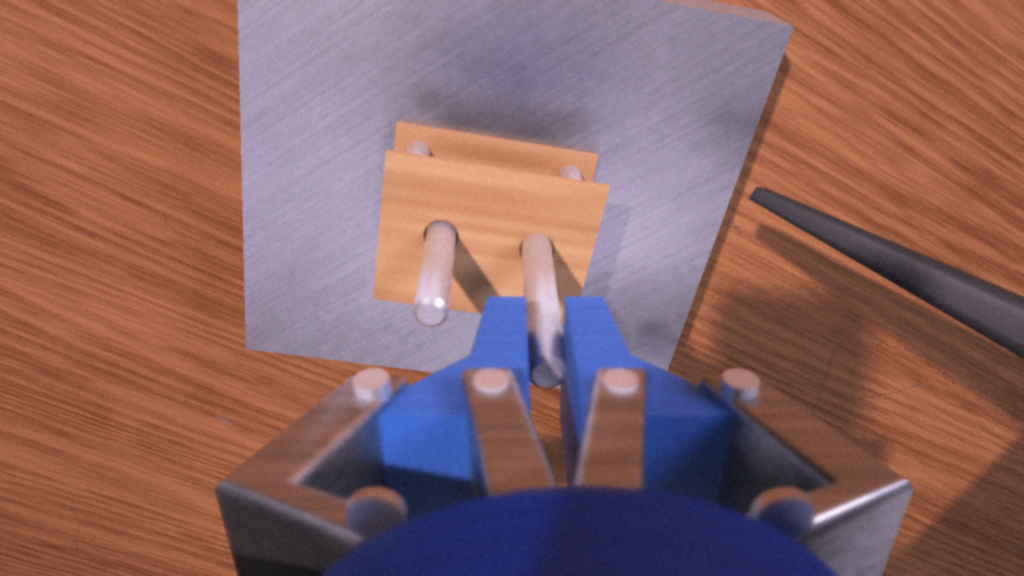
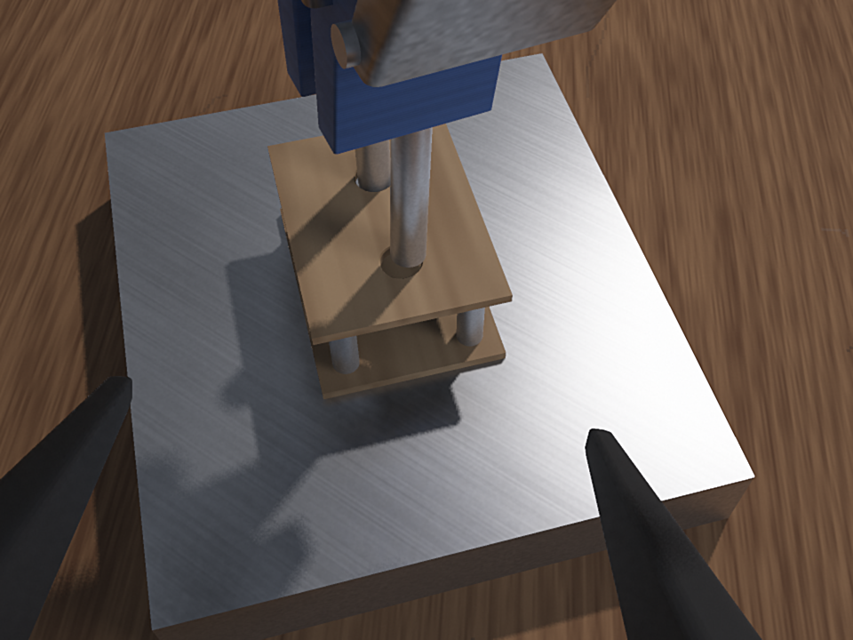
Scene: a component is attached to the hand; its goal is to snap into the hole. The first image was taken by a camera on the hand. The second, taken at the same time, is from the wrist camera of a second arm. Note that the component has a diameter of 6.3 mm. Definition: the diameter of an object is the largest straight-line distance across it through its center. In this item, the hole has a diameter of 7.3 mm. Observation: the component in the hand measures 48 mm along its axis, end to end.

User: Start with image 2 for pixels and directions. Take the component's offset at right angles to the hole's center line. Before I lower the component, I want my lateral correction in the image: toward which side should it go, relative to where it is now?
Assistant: The left.

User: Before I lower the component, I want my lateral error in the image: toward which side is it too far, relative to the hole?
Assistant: The right.

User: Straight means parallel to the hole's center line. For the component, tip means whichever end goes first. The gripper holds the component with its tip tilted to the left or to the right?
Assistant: The tip is tilted to the left.

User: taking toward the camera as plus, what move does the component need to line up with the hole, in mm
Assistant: +0.6 mm

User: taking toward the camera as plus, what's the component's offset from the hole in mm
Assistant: -0.6 mm

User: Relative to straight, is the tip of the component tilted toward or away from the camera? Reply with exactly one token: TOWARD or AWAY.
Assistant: TOWARD

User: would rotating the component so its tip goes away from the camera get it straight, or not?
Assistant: yes

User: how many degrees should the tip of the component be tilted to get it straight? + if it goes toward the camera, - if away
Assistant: -2°
